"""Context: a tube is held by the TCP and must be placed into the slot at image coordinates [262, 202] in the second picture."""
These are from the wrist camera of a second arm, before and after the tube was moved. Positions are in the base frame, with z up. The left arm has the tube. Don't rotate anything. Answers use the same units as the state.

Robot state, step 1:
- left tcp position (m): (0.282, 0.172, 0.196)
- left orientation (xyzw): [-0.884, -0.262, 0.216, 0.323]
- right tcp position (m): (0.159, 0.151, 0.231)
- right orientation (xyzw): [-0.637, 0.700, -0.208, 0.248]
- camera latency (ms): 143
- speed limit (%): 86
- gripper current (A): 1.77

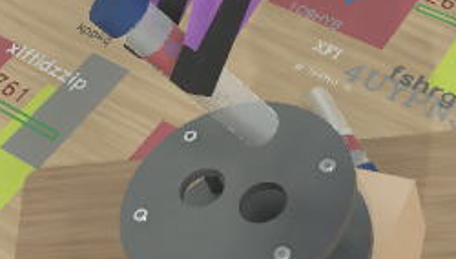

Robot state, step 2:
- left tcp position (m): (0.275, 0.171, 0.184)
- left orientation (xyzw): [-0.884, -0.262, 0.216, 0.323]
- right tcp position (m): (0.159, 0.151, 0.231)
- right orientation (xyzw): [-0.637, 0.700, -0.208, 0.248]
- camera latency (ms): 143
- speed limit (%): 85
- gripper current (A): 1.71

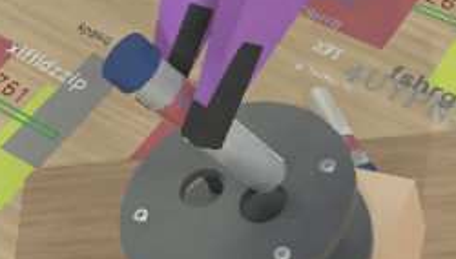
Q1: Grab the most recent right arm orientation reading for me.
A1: [-0.637, 0.700, -0.208, 0.248]

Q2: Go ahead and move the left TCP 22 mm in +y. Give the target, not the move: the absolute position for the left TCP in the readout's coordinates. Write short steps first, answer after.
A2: Now at (0.275, 0.171, 0.184)
Move by (0.000, 0.022, 0.000)
x: 0.275 + 0.000 = 0.275
y: 0.171 + 0.022 = 0.193
z: 0.184 + 0.000 = 0.184
Answer: (0.275, 0.193, 0.184)
